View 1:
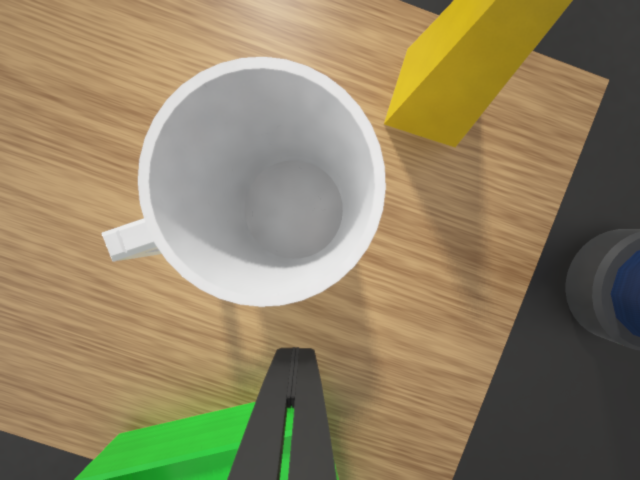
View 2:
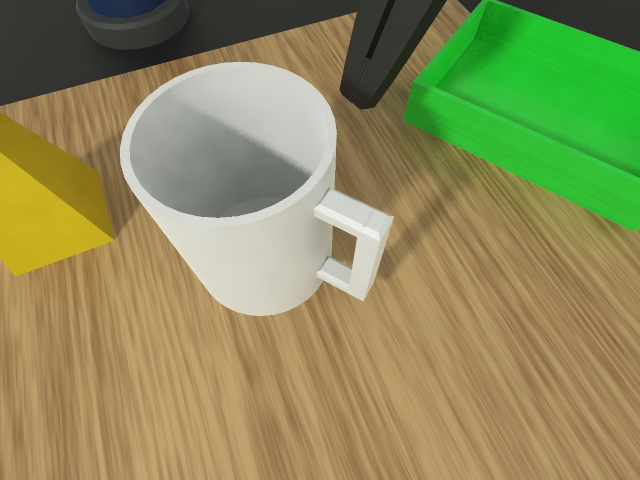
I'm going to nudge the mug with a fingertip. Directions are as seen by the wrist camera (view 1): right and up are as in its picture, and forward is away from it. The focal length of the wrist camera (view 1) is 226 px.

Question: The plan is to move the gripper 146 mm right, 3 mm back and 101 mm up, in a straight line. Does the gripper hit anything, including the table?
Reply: No
